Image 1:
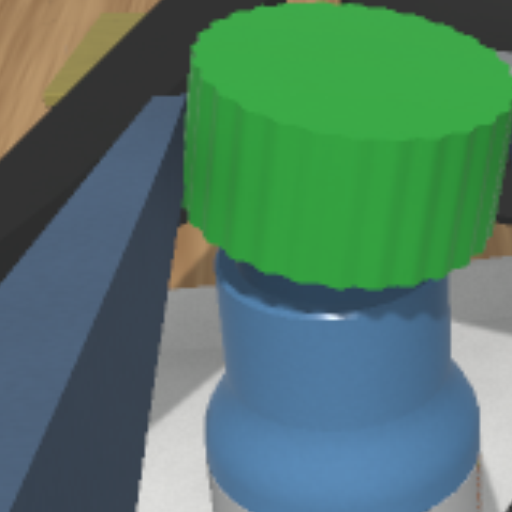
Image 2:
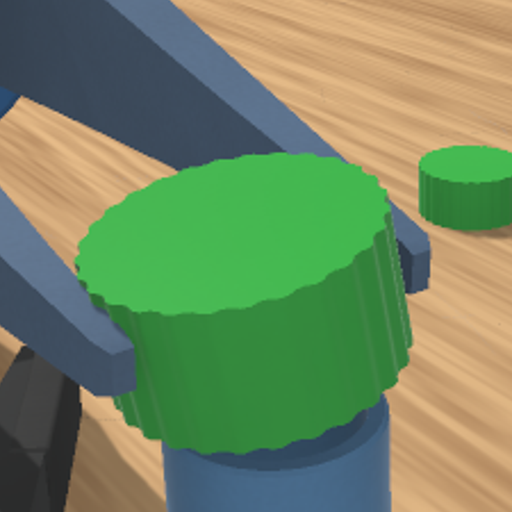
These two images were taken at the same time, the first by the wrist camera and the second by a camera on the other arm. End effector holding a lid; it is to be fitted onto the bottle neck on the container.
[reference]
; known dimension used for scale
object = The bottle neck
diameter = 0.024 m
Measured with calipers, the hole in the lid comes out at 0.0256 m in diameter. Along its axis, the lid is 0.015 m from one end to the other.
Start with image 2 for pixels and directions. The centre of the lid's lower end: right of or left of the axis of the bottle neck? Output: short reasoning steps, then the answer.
Leading end at [259, 355], bottle neck at [273, 407]
Gap along the axis ≈ 6.1 mm
Pushed straight on, it lands at [262, 407]
Its miss has a component of 10.9 px left
Scale that way ≈ 9.61 px/mm
Offset = 10.9 / 9.61 = 1.1 mm
Final answer: Left
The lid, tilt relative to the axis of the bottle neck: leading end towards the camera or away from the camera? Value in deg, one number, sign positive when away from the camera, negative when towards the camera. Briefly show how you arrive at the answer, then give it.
If it were straight, the lid would be seen about 61° from end-on
It's seen about 57° from end-on
Its top leans 61 - 57 = 4° towards the camera, so its leading end points away from the camera
Final answer: 4
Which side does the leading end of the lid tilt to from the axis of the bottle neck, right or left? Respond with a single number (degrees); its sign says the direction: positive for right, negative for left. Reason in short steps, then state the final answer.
Leading end at [259, 355]
10 mm back along its center line: [240, 272]
If it were straight, that would be at [255, 267]
The difference has a component of 14.8 px left
At about 10.03 px/mm, that's 14.8 / 10.03 = 1.5 mm
Its top leans asin(1.5 / 10) = 9° that way, so its leading end points right
Final answer: 9
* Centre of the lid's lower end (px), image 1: [337, 203]
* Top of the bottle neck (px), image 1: [331, 251]
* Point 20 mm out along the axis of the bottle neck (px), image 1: [320, 74]
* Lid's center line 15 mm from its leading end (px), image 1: [355, 68]
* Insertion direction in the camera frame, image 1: [0.05, 0.96, 0.29]
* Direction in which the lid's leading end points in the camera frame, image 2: [0.21, 0.89, 0.41]
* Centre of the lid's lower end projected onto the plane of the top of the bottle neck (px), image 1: [340, 254]
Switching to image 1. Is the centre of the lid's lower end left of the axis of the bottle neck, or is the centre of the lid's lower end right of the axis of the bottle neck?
Right
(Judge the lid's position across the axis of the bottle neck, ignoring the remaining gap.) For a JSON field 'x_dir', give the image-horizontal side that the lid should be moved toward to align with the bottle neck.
left
